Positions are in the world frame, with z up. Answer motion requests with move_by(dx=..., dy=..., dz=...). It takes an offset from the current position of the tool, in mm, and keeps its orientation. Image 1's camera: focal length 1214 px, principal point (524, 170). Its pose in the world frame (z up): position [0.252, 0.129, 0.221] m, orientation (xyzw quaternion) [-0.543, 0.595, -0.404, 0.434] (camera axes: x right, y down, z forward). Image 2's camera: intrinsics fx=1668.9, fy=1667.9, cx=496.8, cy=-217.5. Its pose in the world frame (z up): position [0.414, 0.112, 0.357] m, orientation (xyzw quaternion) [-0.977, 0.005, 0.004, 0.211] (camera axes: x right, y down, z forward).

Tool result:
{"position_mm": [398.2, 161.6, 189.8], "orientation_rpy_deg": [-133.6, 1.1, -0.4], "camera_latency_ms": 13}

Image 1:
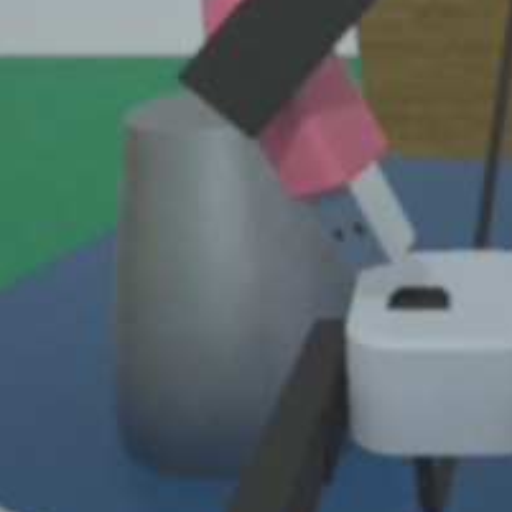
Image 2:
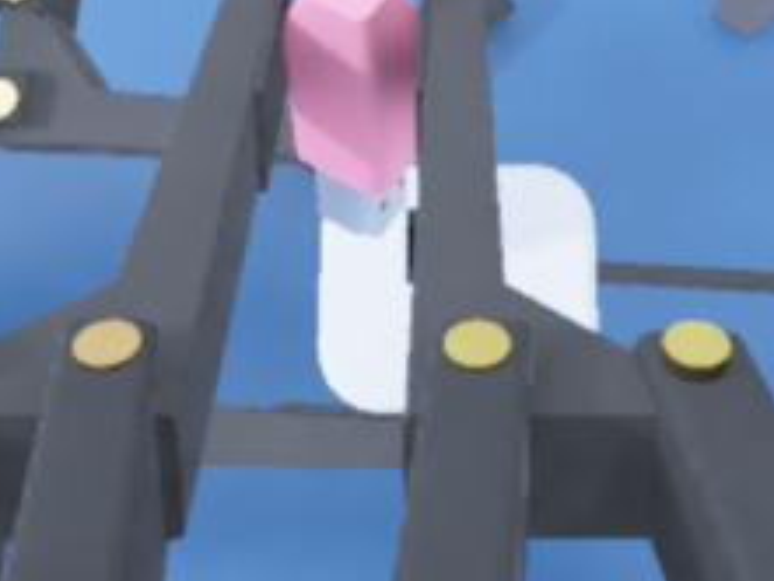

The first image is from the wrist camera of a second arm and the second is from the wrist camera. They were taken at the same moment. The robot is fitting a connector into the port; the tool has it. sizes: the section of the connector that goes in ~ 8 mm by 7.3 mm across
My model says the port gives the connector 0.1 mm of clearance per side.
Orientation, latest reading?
[-133.6, 1.1, -0.4]
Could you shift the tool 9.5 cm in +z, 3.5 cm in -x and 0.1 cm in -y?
move_by(dx=-35.0, dy=-1.0, dz=95.0)
